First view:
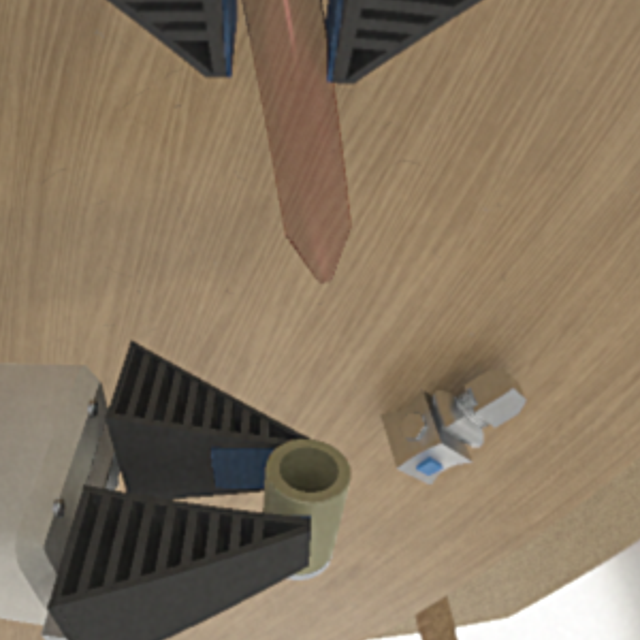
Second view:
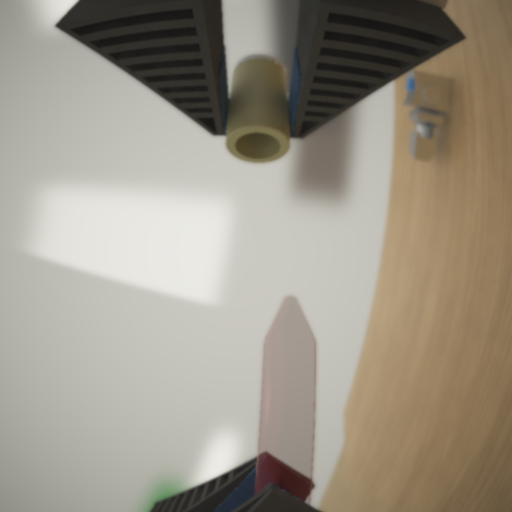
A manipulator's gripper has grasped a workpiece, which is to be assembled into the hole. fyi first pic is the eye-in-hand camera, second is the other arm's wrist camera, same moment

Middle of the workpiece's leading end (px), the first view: [324, 278]
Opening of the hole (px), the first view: [309, 469]
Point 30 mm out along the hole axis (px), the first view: [322, 376]
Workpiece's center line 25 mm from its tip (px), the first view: [309, 166]
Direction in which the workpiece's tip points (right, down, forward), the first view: [0.19, 0.80, 0.58]
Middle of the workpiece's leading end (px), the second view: [290, 297]
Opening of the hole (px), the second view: [257, 146]
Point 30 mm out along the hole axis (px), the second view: [254, 233]
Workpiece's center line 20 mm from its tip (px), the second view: [289, 373]
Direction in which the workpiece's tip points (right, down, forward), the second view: [0.06, -0.88, 0.47]
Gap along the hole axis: 47.8 mm
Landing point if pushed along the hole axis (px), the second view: [289, 146]
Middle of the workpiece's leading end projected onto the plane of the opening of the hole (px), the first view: [305, 438]
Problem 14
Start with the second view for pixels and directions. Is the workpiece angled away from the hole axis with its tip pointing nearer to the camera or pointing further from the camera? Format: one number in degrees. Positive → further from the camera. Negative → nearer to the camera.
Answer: +12
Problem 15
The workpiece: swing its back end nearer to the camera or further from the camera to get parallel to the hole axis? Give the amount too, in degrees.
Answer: 12° further
